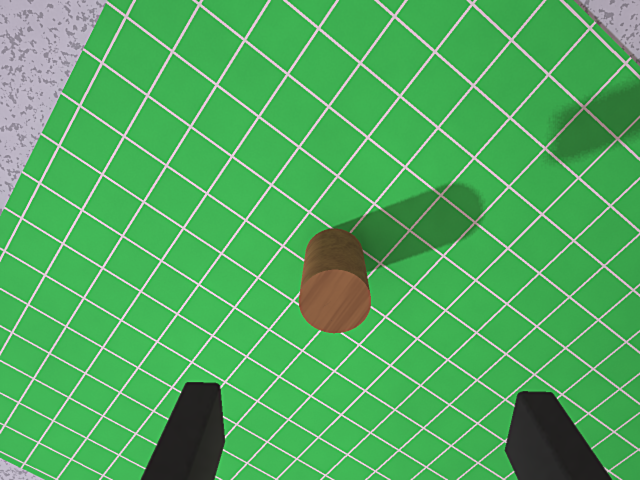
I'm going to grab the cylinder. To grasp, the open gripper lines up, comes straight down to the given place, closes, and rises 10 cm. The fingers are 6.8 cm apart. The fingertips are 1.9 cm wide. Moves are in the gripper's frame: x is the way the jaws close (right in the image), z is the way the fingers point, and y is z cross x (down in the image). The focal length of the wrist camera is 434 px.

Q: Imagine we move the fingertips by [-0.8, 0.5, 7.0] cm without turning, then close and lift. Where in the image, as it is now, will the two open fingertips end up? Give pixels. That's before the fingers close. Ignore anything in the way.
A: [245, 290] and [418, 294]

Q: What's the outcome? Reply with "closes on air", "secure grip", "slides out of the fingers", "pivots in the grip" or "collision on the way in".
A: secure grip

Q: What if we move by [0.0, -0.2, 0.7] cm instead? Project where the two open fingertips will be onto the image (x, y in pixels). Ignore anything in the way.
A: [229, 386] and [499, 393]

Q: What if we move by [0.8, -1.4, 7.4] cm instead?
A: [285, 243] and [462, 247]

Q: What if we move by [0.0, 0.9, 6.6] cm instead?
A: [264, 305] and [440, 309]
